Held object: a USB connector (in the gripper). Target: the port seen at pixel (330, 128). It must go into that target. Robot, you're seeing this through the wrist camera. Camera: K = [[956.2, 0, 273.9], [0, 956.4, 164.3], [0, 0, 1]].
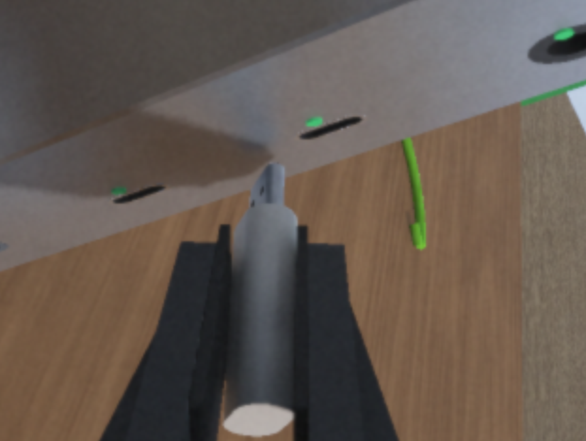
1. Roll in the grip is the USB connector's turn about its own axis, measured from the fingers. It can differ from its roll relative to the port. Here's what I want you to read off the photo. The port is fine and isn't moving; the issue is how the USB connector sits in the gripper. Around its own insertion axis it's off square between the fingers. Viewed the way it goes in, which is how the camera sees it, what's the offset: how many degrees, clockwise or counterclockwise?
22 degrees clockwise
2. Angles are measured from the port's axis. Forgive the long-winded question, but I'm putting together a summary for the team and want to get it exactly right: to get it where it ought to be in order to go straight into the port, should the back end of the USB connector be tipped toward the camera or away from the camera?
Away
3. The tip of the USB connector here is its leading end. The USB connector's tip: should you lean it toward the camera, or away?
toward
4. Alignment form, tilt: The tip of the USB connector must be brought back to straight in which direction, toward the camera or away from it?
The tip must be brought back 19° toward the camera.
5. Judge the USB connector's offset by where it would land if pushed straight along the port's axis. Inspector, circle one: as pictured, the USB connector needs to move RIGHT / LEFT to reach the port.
Right
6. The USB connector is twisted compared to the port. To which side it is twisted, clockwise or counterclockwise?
Counterclockwise
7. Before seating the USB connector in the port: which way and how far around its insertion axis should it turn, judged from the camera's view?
clockwise 36°
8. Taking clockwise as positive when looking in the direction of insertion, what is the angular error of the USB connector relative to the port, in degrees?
-36°
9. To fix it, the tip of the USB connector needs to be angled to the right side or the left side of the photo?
It needs to be angled to the left side.
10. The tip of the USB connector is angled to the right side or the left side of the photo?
It is angled to the right side.
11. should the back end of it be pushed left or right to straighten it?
right
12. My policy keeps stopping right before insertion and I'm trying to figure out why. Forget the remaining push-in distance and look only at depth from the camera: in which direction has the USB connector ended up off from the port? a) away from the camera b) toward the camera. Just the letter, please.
a
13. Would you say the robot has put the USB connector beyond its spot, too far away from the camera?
Yes
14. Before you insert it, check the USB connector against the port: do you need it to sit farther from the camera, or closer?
Closer
